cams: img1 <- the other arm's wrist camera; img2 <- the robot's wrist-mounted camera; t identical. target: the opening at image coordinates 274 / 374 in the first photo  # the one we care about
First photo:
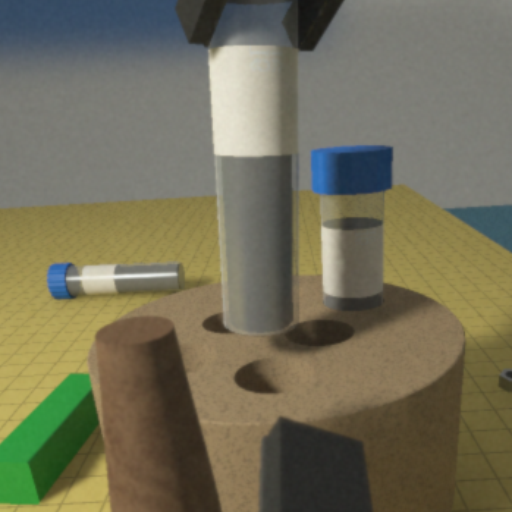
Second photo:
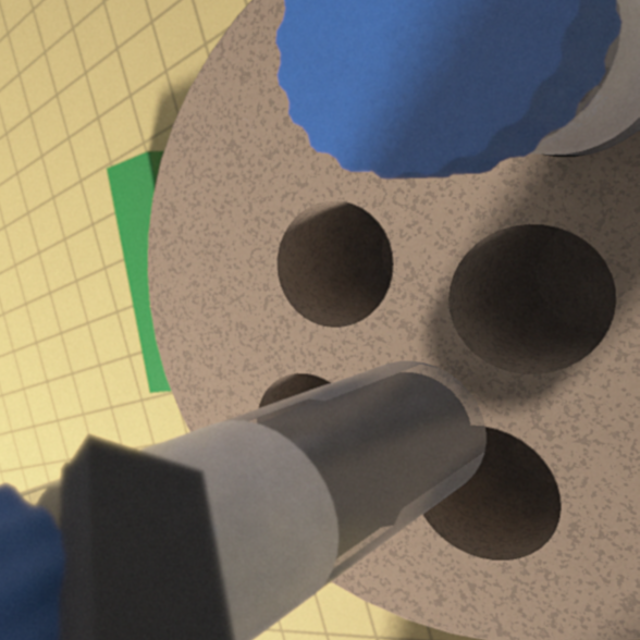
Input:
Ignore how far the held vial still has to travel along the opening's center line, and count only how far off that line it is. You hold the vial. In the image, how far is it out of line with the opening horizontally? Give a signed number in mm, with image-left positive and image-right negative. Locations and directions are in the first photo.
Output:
+3 mm
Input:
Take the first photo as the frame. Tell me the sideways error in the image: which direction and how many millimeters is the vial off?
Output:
Left, 3 mm
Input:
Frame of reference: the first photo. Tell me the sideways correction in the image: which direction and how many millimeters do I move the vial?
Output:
Right, 3 mm
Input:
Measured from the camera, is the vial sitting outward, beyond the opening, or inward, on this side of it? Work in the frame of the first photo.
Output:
Outward
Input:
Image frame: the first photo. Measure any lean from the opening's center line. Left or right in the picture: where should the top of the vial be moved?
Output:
Left
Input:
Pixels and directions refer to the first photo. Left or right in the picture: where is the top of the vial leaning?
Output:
Right
